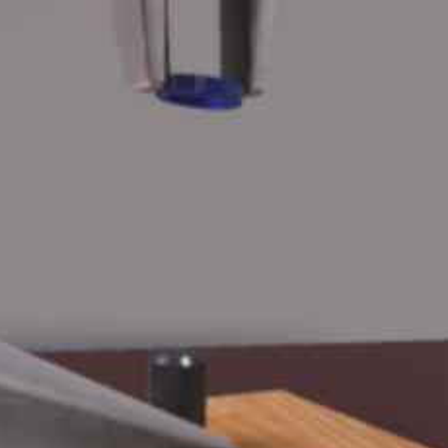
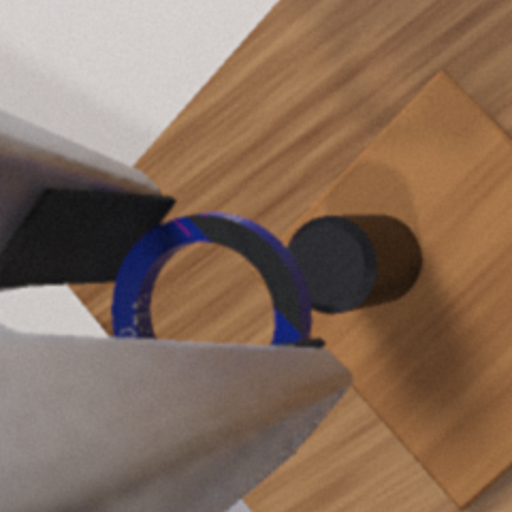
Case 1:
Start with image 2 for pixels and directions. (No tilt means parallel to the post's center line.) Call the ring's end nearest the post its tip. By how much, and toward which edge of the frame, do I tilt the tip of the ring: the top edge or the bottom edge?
3° toward the bottom edge
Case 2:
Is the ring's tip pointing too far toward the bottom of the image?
No
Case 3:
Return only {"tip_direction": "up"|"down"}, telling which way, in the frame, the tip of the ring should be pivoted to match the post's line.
{"tip_direction": "down"}
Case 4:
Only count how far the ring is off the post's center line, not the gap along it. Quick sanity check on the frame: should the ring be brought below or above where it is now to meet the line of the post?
Above
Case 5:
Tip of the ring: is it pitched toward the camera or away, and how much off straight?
Away, 3°
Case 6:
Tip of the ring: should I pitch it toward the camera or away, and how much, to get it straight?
Toward, 3°
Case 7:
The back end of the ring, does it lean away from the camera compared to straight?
No
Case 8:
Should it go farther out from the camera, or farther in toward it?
Farther out from the camera, 10.8 mm.
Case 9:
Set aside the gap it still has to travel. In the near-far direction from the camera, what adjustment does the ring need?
Move it farther from the camera.
